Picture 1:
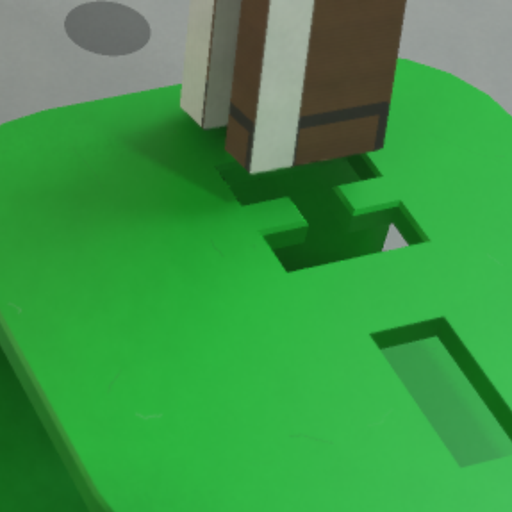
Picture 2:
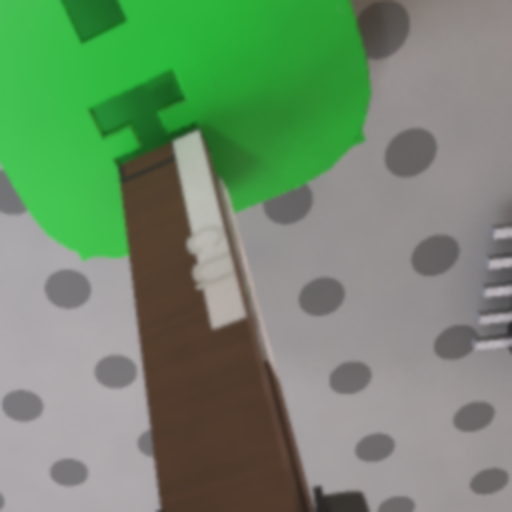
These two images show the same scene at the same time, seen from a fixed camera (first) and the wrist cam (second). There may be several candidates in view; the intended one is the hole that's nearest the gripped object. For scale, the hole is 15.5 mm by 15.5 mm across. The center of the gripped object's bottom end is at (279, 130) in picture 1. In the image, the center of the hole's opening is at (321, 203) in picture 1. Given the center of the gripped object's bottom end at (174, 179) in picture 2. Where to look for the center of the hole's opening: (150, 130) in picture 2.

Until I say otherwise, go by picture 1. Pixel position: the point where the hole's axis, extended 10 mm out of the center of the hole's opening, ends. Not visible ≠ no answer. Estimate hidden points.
(342, 127)

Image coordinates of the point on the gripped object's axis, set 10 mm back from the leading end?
(290, 42)

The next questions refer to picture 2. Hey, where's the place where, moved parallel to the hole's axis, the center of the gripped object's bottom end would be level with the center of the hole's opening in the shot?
(173, 174)

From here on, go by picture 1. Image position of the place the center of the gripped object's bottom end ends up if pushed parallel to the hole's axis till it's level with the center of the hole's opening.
(275, 145)

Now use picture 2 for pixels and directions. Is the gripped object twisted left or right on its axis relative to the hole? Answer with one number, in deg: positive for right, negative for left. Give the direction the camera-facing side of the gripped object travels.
0

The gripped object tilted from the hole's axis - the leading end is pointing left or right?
left

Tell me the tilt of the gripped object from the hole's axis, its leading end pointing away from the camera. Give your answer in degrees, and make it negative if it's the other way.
-13

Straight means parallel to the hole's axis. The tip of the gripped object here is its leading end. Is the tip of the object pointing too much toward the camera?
Yes

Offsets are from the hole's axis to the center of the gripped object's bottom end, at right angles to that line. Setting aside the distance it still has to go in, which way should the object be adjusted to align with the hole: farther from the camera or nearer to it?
Nearer

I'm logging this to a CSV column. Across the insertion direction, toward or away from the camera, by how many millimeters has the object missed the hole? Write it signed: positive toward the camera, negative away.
-8.7

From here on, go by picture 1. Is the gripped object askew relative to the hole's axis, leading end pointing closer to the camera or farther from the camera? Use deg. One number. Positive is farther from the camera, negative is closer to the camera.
-11

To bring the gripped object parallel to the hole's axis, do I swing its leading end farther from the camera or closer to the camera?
farther
